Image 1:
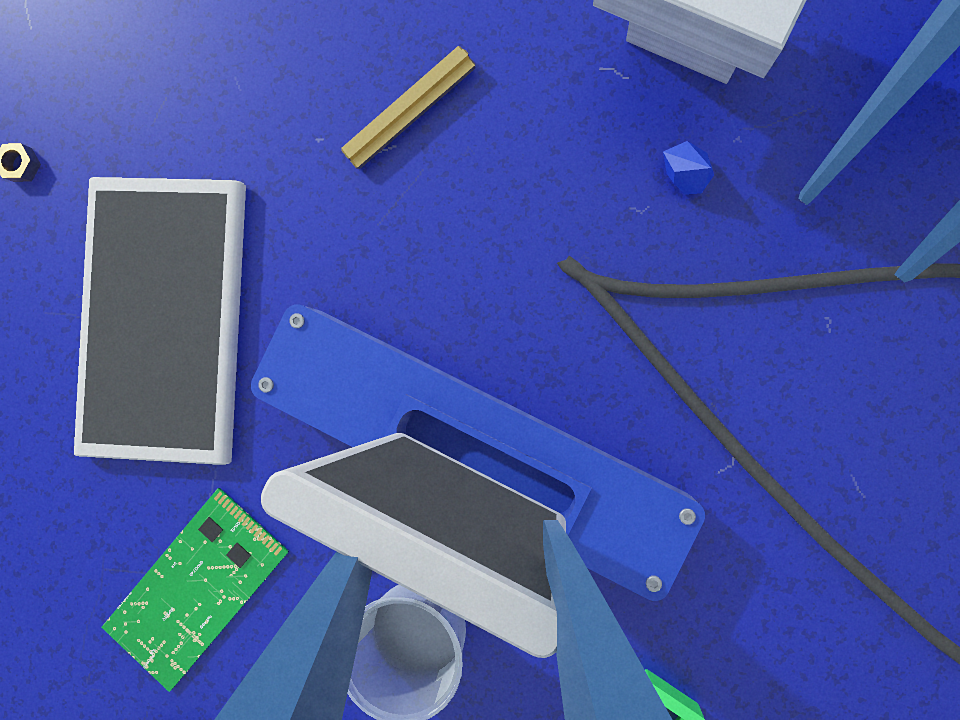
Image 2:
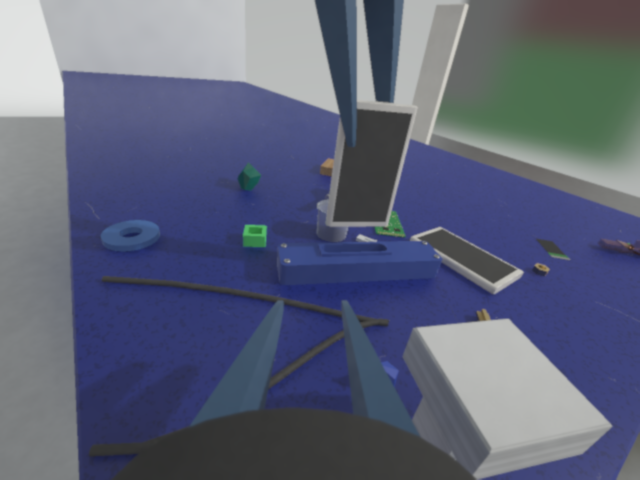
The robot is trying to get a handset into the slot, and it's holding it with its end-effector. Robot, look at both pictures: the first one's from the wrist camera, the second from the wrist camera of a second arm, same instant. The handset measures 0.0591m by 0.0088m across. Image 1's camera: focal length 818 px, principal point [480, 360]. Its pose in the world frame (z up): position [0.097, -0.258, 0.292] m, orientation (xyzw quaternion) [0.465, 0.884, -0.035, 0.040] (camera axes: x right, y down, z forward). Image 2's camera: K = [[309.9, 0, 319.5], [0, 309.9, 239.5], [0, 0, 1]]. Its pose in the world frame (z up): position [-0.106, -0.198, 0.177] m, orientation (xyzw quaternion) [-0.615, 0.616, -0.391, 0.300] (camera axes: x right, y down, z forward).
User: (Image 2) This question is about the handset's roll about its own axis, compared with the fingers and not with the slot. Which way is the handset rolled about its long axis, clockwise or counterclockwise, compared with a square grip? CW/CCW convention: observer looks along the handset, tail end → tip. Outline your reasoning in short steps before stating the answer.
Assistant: Across its tip, its midline runs from [326, 224] to [386, 224]
Square in the fingers, that would run from [333, 231] to [378, 218]
So it's rolled about 26° clockwise
So: clockwise

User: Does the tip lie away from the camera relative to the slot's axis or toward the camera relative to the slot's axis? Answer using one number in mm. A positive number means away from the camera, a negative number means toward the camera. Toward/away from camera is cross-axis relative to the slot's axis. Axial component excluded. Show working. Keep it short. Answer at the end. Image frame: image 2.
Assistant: Tip at [357, 224], slot at [355, 247]
Gap along the axis ≈ 23.0 mm
Pushed straight in, it lands at [352, 245]
Its miss has a component of 1.6 px away from the camera
Scale that way ≈ 0.55 px/mm
Offset = 1.6 / 0.55 = 2.9 mm
So: 2.9

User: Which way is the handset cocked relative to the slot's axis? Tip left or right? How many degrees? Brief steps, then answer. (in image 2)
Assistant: Tip at [357, 224]
50 mm back along its center line: [367, 171]
If it were straight, that would be at [367, 171]
The difference has a component of 0.1 px left
At about 1.22 px/mm, that's 0.1 / 1.22 = 0.1 mm
Its tail end leans asin(0.1 / 50) = 0° that way
So: 0°

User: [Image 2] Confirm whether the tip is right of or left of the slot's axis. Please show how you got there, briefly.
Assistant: Tip at [357, 224], slot at [355, 247]
Gap along the axis ≈ 23.0 mm
Pushed straight in, it lands at [352, 245]
Its miss has a component of 2.5 px left
Scale that way ≈ 1.07 px/mm
Offset = 2.5 / 1.07 = 2.3 mm
So: left

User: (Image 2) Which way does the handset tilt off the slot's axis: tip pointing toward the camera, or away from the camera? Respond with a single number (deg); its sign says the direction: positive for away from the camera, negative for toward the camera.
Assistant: 0

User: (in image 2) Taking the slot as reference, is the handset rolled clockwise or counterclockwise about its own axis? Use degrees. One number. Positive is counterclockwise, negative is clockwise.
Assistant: 0
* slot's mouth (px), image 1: [484, 465]
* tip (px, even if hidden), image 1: [474, 485]
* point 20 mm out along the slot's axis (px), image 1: [478, 472]
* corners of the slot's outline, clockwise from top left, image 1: [408, 404], [581, 491], [562, 528], [390, 440]
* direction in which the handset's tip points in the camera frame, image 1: [0.10, 0.02, 0.99]
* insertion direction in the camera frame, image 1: [0.10, 0.02, 0.99]
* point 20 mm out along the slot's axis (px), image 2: [358, 229]
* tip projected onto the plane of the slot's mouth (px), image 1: [482, 476]
